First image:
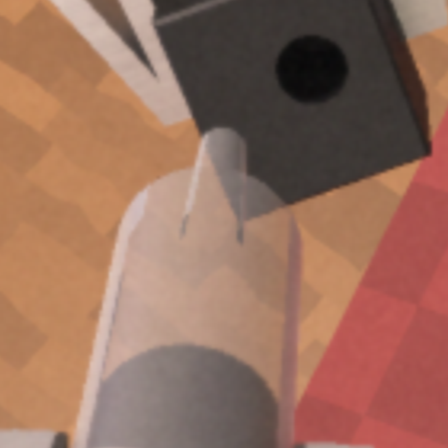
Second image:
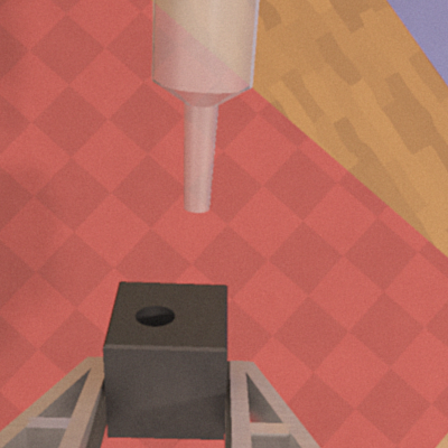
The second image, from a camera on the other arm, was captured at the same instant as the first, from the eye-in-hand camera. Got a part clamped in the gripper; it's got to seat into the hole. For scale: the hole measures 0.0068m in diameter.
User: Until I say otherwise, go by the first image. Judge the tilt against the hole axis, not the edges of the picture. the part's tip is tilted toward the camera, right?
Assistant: yes

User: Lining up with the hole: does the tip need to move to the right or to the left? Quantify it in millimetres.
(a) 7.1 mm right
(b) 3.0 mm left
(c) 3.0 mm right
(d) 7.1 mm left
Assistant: a

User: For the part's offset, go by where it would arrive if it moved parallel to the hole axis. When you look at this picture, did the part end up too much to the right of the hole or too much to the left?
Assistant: left
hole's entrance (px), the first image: (312, 70)
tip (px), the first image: (223, 149)
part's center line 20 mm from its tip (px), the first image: (209, 257)
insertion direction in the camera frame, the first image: [-0.01, -0.41, 0.91]
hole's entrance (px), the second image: (155, 316)
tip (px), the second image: (196, 208)
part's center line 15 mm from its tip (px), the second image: (201, 109)
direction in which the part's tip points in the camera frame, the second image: [-0.07, 0.89, 0.45]
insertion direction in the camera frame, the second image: [-0.05, 0.86, 0.51]
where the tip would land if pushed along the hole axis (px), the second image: (194, 325)
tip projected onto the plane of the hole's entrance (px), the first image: (235, 69)
